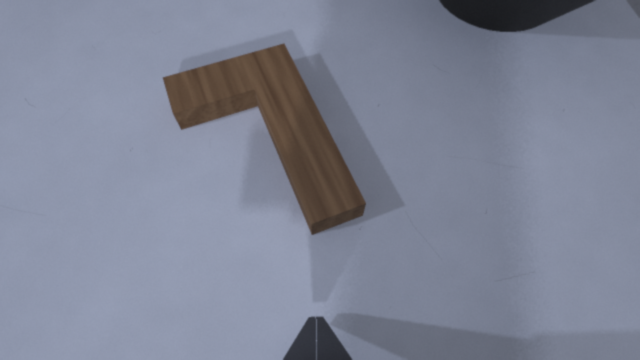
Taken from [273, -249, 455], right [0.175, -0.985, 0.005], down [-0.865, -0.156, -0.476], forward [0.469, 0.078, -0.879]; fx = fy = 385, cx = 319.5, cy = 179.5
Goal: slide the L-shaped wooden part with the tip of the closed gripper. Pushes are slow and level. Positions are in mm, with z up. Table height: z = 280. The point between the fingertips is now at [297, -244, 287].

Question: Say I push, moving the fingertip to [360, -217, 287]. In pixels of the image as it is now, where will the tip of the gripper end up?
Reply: [284, 178]

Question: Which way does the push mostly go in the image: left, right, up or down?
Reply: up

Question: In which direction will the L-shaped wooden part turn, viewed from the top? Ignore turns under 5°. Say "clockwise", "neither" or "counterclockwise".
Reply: neither

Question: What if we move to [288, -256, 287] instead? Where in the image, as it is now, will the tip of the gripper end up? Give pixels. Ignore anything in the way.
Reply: [340, 350]

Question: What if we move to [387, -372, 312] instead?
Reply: [638, 152]

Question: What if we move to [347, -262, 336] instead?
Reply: [388, 163]

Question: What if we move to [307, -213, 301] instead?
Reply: [243, 274]

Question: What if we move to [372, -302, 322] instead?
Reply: [486, 144]
